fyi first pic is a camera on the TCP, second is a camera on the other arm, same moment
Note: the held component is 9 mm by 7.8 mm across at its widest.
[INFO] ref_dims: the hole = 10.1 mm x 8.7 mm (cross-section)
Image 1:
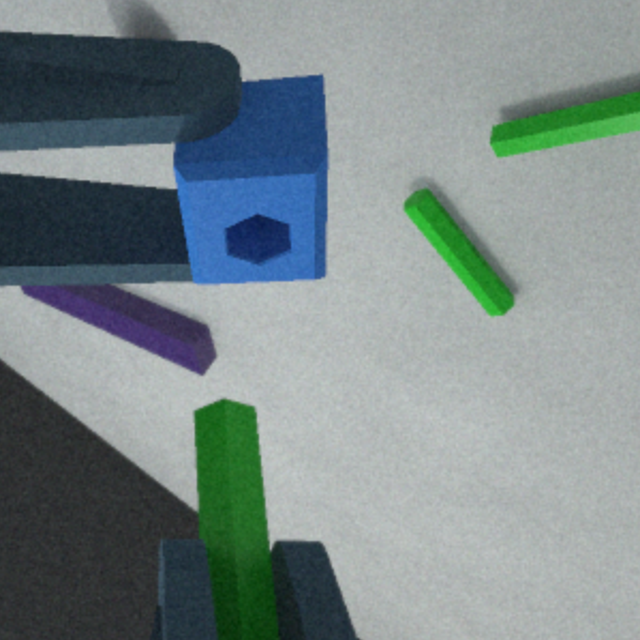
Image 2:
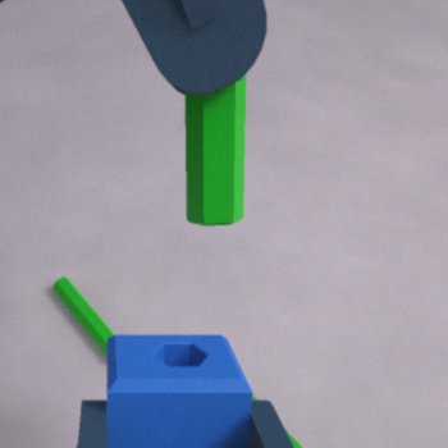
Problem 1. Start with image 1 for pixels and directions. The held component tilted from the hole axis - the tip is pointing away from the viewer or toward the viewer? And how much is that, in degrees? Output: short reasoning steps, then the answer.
If it were straight, the held component would be seen about 60° from end-on
It's seen about 56° from end-on
Its back end leans 60 - 56 = 4° toward the viewer, so its tip points away from the viewer
=> away, 4 degrees
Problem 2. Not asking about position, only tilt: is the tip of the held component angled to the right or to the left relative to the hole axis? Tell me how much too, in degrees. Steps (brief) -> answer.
Tip at x=224, y=416
20 mm back along its center line: x=235, y=562
If it were straight, that would be at x=220, y=566
The difference has a component of 14.8 px to the right
At about 8.83 px/mm, that's 14.8 / 8.83 = 1.7 mm
Its back end leans asin(1.7 / 20) = 5° that way, so its tip points to the left
=> left, 5 degrees
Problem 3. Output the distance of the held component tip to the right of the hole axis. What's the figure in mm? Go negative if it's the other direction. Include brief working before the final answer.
Tip at x=224, y=416, hole at x=258, y=240
Gap along the axis ≈ 26.3 mm
Pushed straight in, it lands at x=229, y=258
Its miss has a component of 29.2 px to the left
Scale that way ≈ 7.09 px/mm
Offset = 29.2 / 7.09 = 4.1 mm
=> -4.1
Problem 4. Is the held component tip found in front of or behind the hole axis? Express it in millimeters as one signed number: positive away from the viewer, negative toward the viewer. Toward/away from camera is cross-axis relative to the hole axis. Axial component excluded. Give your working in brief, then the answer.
Image 1: tip at x=224, y=416, hole at x=258, y=240
Image 2: tip at x=215, y=221, hole at x=180, y=353
Let g be the gap along the axis, d the offset away from image 1's camera, and s the offset to the right in image 1
s ≈ -4.1 mm
In image 1 it looks 22.0 mm out along the axis: 0.74 g + 0.67 d + 0.01 s = 22.0
In image 2 it looks 4.1 mm across the axis (right is positive): 1.0 d - 0.09 s = 4.1
Solving: g = 26.4 mm, d = 3.7 mm
=> 3.7
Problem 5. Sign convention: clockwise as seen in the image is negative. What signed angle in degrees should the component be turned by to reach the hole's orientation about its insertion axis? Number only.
3
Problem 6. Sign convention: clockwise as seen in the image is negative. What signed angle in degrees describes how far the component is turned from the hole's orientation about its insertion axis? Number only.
-3
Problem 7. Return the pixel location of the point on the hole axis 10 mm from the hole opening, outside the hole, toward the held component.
x=258, y=296
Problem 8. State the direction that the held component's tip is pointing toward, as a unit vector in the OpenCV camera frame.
[0.01, -0.79, 0.61]
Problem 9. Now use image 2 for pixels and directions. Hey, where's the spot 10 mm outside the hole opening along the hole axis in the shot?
x=183, y=304
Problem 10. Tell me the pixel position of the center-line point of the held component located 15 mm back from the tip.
x=215, y=122
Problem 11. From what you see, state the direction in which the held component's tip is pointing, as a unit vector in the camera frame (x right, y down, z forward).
[0.06, 0.95, 0.29]
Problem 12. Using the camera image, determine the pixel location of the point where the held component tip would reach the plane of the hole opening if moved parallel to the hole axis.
x=203, y=365
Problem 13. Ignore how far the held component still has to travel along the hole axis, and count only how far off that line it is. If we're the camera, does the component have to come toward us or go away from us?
away from us
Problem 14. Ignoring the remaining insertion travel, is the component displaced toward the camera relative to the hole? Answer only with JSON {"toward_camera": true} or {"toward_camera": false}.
{"toward_camera": true}
